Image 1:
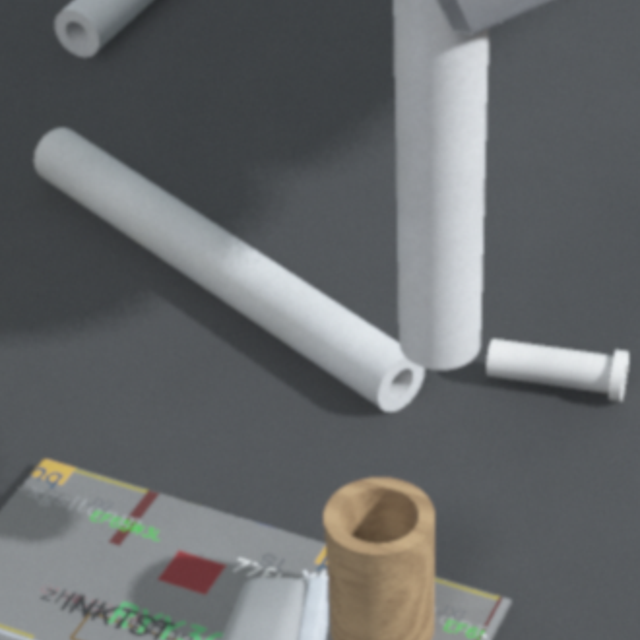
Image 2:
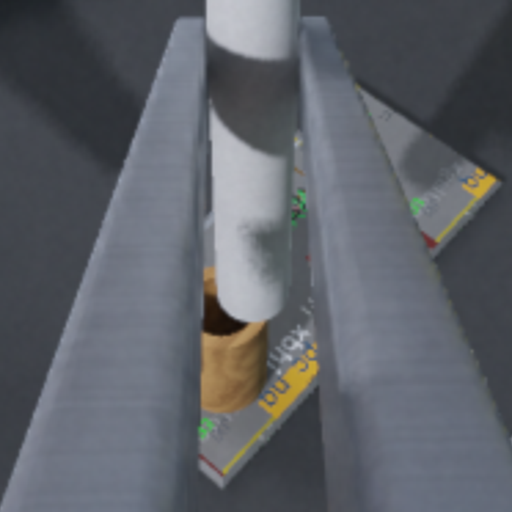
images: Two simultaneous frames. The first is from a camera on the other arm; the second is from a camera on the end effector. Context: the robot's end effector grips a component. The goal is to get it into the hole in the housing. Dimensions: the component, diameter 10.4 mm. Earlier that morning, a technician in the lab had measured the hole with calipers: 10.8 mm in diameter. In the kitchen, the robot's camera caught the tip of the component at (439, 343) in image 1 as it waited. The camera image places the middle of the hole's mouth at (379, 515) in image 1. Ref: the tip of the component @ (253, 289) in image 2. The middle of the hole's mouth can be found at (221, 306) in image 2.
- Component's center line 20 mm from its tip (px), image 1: (440, 214)
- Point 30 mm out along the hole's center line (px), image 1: (374, 340)
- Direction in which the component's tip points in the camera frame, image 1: [-0.01, 0.70, 0.72]
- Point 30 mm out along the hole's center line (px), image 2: (218, 201)
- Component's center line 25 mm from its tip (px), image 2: (253, 191)
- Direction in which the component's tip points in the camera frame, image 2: [-0.01, 0.67, 0.74]
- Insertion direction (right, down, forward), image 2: [-0.01, 0.67, 0.74]
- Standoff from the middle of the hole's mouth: 23 mm
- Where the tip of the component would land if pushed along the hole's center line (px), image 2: (253, 365)
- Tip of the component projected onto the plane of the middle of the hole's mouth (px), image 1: (439, 474)
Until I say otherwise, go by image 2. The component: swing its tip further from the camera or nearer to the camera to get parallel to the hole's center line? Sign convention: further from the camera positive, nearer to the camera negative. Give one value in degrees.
0
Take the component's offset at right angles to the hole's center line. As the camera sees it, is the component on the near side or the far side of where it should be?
the near side
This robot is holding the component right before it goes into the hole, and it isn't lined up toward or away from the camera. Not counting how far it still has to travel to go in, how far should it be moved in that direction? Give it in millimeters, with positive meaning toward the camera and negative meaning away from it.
-10 mm
